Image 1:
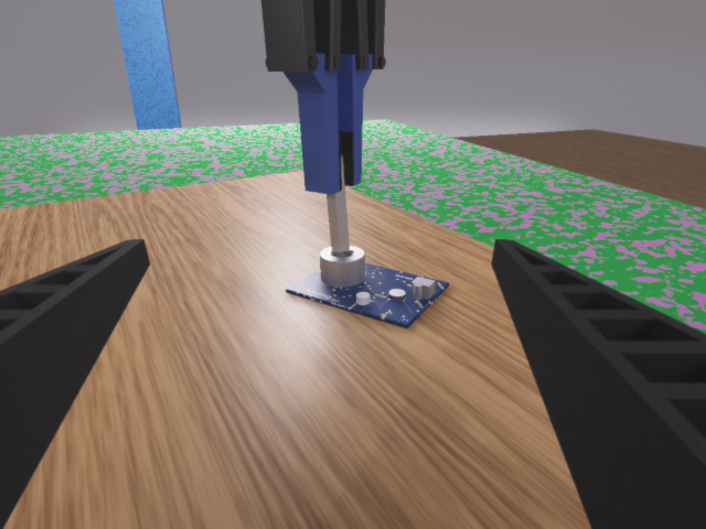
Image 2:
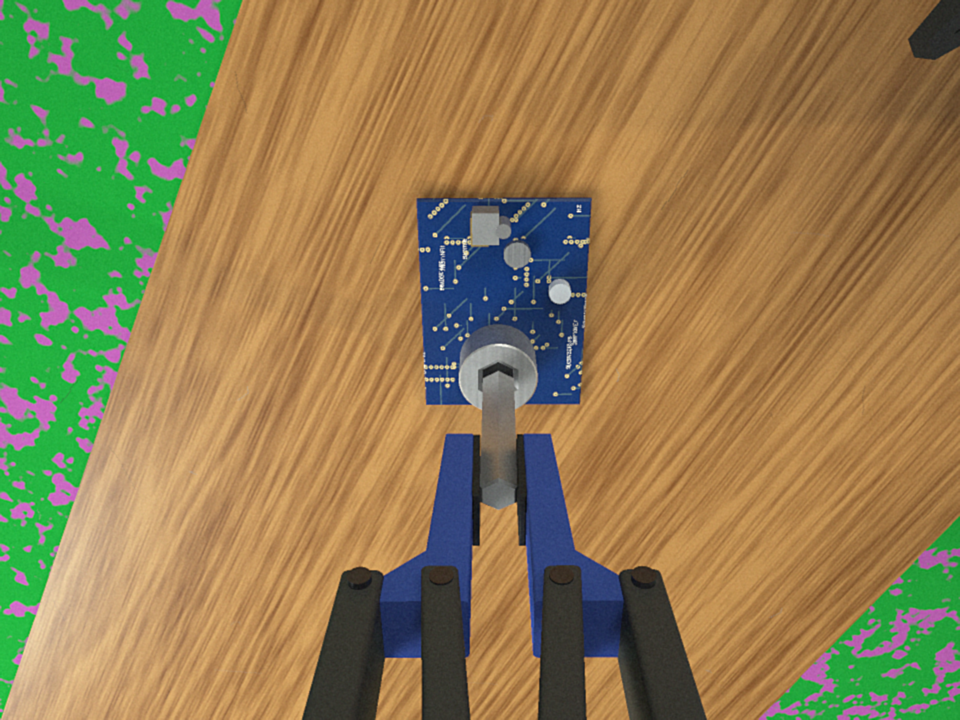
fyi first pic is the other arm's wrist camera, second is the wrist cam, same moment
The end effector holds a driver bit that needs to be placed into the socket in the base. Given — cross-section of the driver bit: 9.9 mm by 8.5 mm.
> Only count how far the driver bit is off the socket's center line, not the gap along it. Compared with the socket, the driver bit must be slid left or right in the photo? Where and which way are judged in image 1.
Right
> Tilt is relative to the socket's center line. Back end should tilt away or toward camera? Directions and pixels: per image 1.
toward
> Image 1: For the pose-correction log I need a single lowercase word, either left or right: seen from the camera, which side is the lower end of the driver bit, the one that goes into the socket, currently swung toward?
right
